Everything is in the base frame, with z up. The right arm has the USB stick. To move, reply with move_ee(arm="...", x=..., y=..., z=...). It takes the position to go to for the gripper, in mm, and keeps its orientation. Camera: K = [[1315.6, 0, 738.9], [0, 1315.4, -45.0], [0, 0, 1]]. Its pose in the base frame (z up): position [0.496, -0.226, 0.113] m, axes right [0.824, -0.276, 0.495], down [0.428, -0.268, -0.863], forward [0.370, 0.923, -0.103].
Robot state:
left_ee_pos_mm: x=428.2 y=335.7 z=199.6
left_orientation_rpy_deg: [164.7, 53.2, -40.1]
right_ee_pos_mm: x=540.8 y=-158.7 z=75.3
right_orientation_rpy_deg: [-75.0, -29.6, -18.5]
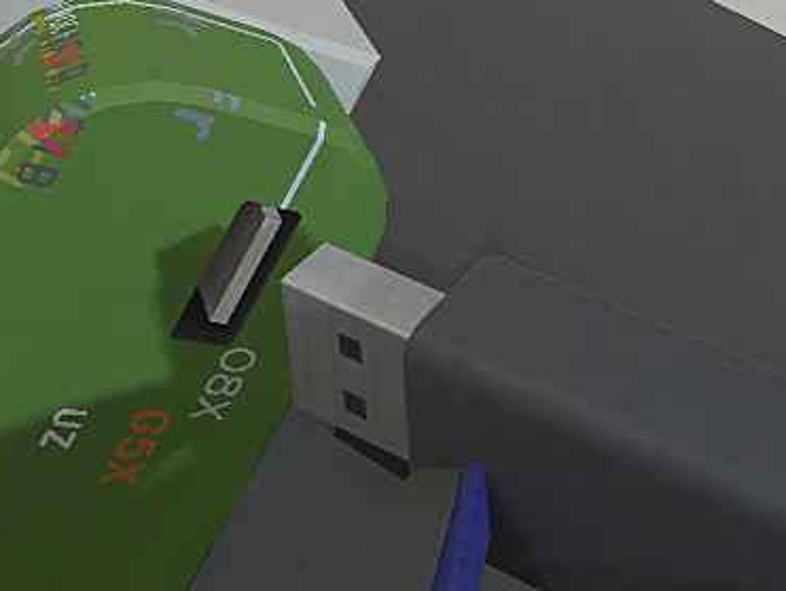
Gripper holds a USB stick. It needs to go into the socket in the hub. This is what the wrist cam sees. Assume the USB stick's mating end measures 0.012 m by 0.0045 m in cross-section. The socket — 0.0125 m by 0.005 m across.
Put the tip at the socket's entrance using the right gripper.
move_ee(arm="right", x=536.8, y=-146.9, z=70.9)
